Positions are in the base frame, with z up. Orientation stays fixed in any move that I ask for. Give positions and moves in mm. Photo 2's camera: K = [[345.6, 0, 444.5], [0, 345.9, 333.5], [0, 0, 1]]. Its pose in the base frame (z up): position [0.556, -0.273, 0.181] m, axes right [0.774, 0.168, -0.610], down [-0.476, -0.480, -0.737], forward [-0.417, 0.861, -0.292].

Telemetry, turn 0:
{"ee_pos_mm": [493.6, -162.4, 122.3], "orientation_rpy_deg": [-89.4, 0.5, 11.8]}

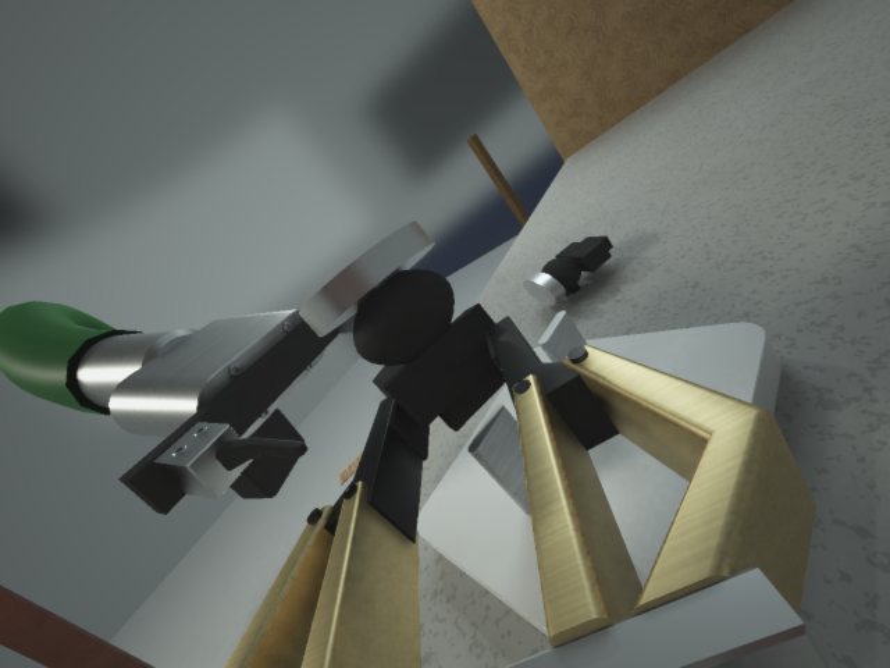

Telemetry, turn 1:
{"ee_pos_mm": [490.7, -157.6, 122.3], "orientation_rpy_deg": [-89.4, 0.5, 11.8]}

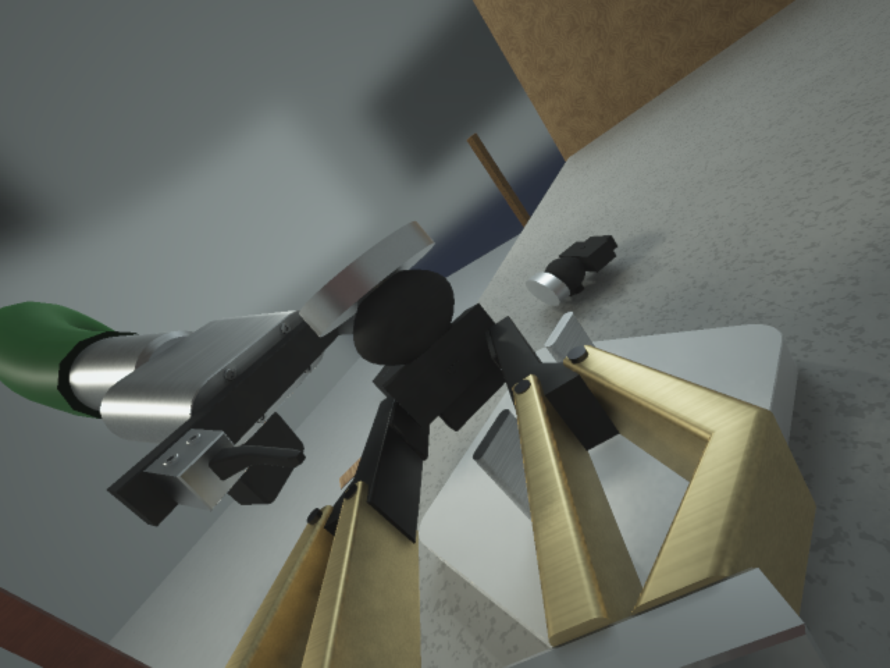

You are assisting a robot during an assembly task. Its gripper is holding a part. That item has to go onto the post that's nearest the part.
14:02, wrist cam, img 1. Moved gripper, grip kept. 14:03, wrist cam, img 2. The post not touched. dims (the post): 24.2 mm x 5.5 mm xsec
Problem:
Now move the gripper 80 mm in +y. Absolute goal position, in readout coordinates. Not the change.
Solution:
[490.7, -77.6, 122.3]
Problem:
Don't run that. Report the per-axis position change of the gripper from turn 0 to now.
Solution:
[-2.9, 4.8, 0.0]
